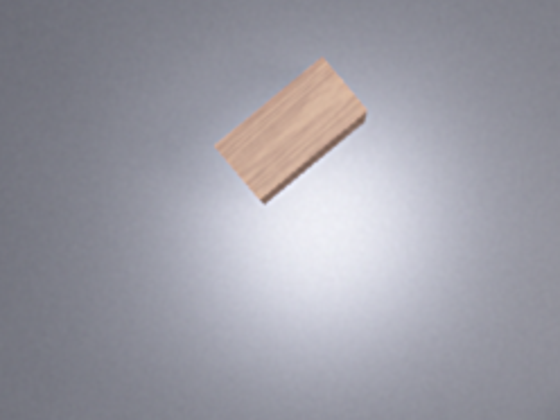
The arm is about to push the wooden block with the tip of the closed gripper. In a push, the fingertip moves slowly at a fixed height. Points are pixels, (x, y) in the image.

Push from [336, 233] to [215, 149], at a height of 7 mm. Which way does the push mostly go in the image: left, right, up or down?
left

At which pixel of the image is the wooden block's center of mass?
[292, 133]

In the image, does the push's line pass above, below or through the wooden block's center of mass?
Below it

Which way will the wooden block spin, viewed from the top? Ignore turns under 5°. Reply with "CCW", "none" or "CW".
CW
